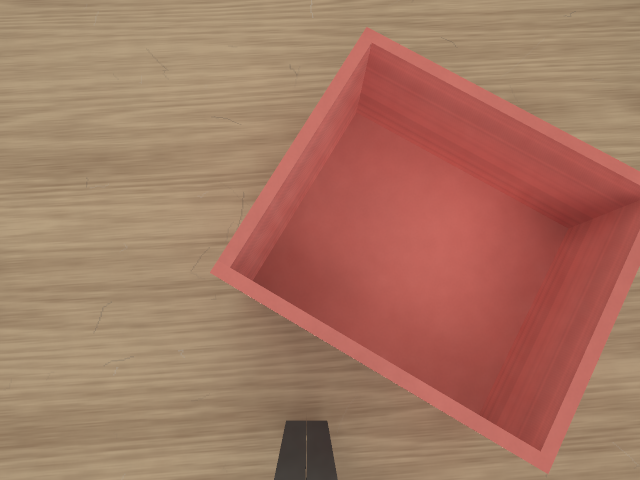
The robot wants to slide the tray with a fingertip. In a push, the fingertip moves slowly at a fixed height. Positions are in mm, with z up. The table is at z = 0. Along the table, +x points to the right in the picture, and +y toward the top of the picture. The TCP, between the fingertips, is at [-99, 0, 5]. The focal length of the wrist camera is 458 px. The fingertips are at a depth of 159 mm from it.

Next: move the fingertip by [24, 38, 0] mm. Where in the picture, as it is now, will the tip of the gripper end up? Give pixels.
[373, 320]

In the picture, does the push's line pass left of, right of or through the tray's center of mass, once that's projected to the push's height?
Through it

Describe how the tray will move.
It slides along with almost no turn.
